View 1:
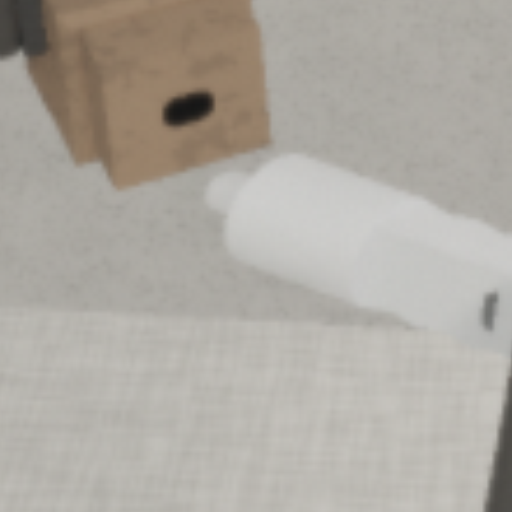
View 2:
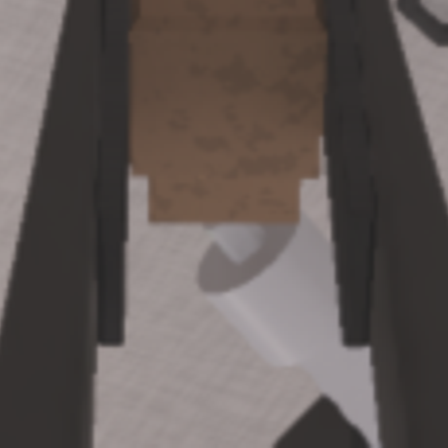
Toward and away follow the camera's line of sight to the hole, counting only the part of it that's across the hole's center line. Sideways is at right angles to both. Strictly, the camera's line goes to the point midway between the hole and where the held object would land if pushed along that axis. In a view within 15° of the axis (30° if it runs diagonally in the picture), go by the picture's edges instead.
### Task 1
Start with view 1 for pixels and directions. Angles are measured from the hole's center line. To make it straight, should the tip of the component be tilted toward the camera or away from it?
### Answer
The tip should be tilted 13.3° away from the camera.
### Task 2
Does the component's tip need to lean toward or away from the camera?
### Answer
It needs to lean away from the camera.
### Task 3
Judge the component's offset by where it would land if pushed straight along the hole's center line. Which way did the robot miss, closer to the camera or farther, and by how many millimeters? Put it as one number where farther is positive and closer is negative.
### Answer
+2.6 mm
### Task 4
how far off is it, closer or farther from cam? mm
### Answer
farther, 2.6 mm
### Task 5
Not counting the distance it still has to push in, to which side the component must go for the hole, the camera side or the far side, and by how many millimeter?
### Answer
To the camera side, 2.6 mm.
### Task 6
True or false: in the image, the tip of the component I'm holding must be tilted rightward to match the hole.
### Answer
True
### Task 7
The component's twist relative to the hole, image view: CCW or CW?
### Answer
CW
